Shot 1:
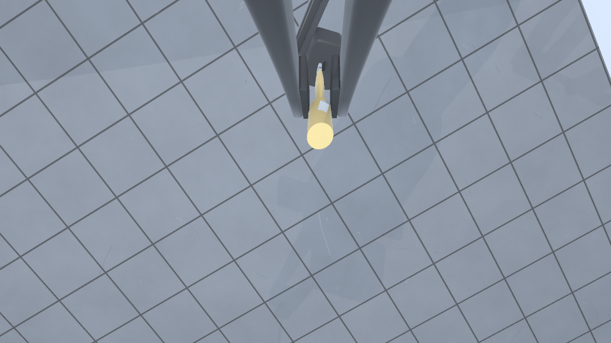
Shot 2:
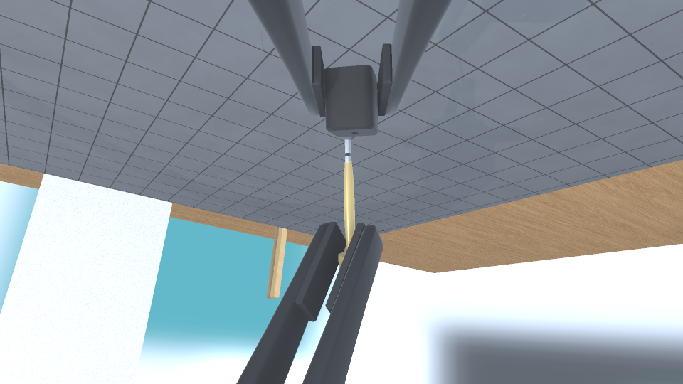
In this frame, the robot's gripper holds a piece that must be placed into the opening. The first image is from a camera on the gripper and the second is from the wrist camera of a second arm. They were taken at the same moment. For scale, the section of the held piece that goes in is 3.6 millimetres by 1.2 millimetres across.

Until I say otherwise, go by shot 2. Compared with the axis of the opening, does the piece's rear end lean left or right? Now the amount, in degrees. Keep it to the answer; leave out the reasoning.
1° left
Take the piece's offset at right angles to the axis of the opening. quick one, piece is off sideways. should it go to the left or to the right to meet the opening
to the right
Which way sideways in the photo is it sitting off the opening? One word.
left
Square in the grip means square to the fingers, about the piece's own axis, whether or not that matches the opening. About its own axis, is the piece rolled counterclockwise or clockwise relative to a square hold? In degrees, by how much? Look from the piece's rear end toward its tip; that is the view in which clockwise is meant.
16° clockwise
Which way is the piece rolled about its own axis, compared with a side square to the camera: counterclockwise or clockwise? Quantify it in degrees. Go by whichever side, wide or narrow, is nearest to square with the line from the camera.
Unclear from this view: somewhere between 5° counterclockwise and 40° counterclockwise. I'd look again from closer, or from another side.
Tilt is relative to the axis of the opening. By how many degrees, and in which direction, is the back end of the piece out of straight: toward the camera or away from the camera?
3°, away from the camera
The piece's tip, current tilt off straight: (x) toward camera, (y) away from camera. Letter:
x
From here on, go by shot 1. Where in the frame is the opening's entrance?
(324, 66)
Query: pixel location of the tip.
(319, 67)
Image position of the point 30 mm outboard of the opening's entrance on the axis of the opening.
(329, 101)
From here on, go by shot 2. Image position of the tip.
(347, 139)
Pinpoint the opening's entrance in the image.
(354, 133)
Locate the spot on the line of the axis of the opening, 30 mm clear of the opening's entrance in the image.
(358, 242)
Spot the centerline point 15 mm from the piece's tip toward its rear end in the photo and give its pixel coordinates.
(349, 194)
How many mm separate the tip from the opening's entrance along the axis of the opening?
1.7 mm
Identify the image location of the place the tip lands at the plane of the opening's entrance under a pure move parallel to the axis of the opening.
(347, 133)
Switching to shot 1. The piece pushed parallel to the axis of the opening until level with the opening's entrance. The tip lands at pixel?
(319, 65)
